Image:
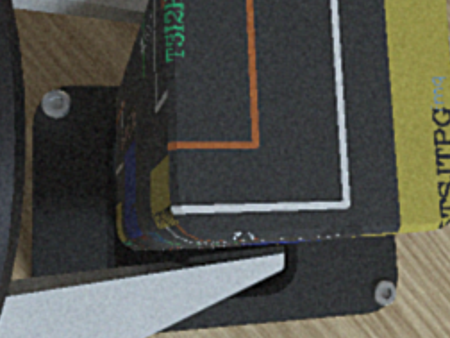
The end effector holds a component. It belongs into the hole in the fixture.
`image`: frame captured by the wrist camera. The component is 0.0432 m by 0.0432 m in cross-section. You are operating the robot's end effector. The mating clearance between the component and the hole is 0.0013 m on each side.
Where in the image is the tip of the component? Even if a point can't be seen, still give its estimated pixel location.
(201, 164)
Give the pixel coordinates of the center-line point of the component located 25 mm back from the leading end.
(223, 149)
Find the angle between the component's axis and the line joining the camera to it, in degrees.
13.6
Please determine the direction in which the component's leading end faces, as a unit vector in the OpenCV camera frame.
[-0.33, 0.16, 0.93]
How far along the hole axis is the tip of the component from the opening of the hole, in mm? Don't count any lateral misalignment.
Can't tell exactly when looking along the axis: about 0 to 5 mm. A look from the side would settle it.
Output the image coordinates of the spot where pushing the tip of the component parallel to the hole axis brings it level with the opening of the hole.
(200, 164)
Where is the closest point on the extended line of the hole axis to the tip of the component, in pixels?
(206, 202)
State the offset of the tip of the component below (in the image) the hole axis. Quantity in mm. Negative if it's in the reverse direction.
-9.9
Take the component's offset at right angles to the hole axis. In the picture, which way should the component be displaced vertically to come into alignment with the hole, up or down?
Down
